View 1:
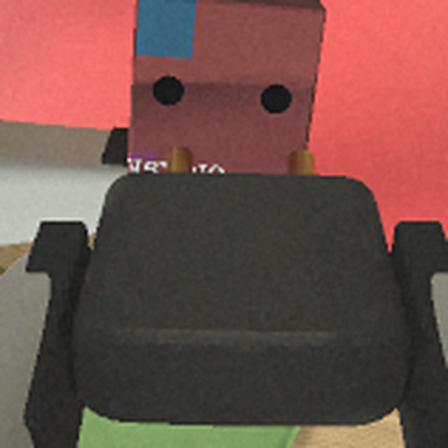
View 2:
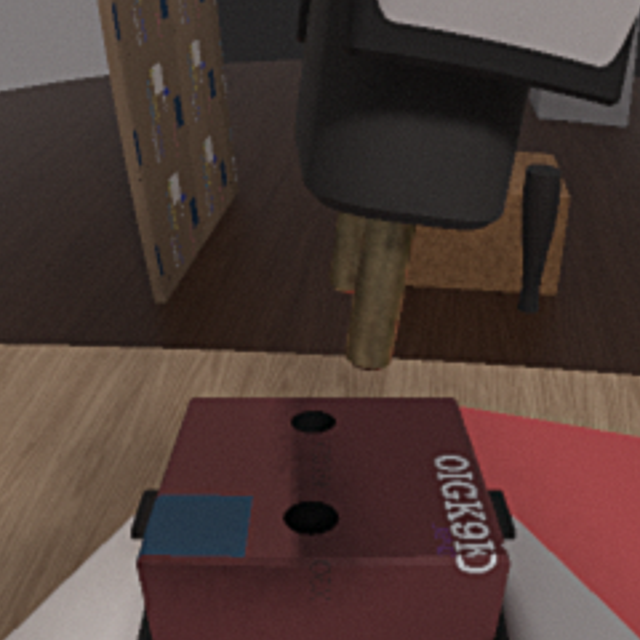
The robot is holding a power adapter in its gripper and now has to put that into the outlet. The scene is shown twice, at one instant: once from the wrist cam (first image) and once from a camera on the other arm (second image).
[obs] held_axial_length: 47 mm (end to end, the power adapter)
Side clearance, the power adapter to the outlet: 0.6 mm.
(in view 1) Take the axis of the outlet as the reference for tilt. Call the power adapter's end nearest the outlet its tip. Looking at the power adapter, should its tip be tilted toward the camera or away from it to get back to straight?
away
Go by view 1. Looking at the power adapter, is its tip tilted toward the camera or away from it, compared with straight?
toward
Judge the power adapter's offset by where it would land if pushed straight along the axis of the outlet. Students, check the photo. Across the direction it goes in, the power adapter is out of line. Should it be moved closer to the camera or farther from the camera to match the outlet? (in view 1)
Closer
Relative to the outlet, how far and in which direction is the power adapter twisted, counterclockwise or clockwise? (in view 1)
It's twisted 4° counterclockwise.
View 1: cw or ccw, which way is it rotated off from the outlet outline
ccw
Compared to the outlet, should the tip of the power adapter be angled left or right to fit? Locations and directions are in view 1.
Left.
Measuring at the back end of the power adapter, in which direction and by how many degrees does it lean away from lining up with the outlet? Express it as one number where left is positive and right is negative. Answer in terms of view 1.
+3°
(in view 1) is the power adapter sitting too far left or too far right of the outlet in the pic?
too far right
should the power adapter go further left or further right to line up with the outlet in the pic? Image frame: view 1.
further left
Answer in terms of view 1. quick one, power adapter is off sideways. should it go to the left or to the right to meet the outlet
to the left
